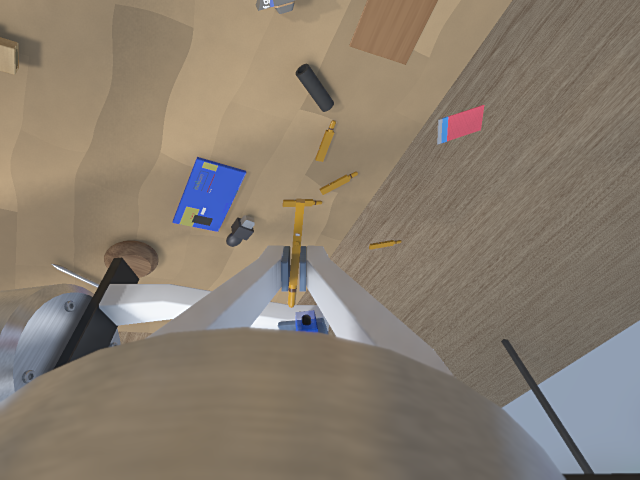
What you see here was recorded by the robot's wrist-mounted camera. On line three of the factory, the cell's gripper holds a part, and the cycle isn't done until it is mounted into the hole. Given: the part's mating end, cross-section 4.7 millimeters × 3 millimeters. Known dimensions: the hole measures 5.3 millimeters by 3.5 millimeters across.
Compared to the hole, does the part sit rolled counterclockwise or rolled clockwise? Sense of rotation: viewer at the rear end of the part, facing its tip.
Clockwise

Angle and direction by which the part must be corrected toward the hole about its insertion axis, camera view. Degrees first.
9° counterclockwise

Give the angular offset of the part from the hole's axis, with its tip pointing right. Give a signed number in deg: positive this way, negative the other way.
-6

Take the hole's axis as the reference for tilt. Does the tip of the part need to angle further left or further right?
Further right

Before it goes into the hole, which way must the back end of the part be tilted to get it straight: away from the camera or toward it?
The back end must be tilted 25° toward the camera.

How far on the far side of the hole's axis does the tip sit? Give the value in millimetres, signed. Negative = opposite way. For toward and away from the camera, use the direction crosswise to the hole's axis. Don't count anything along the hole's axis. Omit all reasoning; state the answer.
6
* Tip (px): [291, 306]
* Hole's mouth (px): [306, 320]
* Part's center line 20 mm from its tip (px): [295, 257]
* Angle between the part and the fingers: 90 deg
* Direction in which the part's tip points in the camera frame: [-0.10, 0.95, 0.31]
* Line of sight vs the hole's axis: 37 deg
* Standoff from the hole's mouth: 1 mm
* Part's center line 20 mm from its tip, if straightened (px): [289, 270]
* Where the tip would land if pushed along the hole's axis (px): [291, 307]
